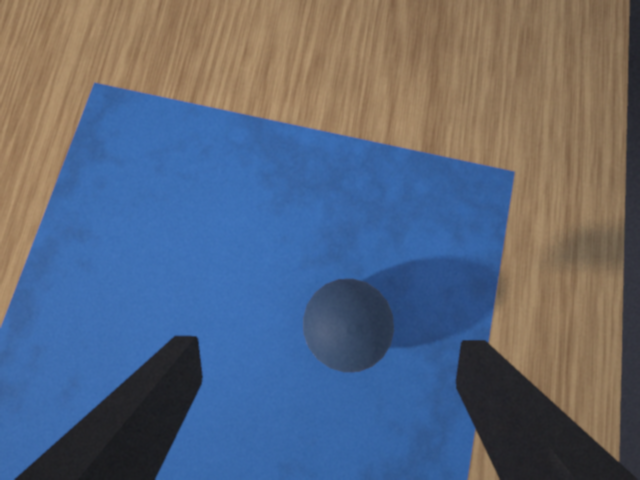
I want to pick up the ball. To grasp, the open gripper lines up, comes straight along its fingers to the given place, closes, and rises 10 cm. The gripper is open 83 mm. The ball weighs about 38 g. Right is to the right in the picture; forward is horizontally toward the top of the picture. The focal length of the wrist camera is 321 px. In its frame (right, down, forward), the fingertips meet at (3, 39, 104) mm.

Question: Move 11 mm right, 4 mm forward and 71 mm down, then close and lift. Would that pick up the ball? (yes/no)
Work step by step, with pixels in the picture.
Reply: Open fingertips: (273, 325) and (426, 327)
Their height above the table: 27 mm
Way in: clear.
The fingers overlap it by 23 mm from their tips.
Width at the pads: 48 mm
Once gripped, the pads press on it about 10° from head-on.
Weight: about 38 g
Center of mass: (348, 323)
The pads can hold that.
Answer: yes

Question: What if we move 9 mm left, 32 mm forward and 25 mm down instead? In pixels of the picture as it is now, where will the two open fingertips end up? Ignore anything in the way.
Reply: (206, 265) and (405, 267)

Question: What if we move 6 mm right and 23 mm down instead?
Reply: (239, 346) and (450, 349)

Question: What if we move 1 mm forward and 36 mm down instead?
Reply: (233, 338) and (424, 340)

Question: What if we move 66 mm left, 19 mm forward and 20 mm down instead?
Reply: (61, 298) and (266, 300)

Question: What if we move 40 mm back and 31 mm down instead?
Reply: (225, 445) and (433, 450)

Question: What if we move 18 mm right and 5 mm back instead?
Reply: (253, 373) and (515, 378)
